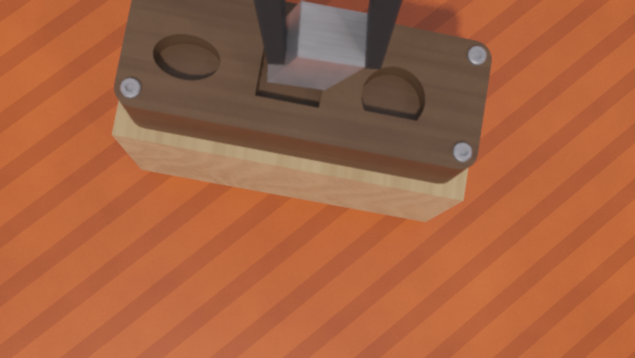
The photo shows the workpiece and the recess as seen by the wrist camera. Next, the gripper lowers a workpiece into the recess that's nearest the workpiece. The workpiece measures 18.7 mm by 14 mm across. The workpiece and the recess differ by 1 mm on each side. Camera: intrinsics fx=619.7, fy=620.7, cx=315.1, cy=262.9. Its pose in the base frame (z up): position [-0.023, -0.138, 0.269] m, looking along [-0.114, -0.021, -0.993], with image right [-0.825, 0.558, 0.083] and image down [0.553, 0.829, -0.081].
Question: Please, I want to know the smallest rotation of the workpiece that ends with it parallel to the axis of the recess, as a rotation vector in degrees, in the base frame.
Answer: [15, 7, 0]
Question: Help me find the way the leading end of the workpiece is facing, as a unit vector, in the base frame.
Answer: [0.11, -0.26, -0.96]
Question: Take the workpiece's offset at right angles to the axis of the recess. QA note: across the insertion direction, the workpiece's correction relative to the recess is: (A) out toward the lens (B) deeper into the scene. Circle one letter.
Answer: A
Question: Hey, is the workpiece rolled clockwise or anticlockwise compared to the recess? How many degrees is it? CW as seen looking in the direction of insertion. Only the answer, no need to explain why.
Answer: anticlockwise, 8°
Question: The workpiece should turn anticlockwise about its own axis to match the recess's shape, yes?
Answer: no
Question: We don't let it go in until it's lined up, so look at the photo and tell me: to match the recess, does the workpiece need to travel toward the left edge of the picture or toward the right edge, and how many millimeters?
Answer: Toward the left edge, 1.4 mm
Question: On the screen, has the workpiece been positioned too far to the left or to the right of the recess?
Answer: It has been positioned too far to the right.
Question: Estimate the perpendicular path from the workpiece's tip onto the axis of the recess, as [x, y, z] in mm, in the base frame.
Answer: [2.3, 0.5, 0.0]
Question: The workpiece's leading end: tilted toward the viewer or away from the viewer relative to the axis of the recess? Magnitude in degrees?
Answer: away, 7°
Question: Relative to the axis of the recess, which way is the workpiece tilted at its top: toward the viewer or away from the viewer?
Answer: toward
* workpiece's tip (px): [297, 63]
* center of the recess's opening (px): [291, 77]
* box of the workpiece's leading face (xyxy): [266, 35, 327, 90]
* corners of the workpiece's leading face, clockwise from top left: [269, 35], [327, 44], [324, 90], [266, 82]
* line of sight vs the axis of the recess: 21°
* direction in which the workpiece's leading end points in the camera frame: [-0.32, -0.08, 0.95]
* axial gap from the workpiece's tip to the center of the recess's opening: 7.8 mm
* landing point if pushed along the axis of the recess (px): [296, 72]
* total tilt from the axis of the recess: 16°
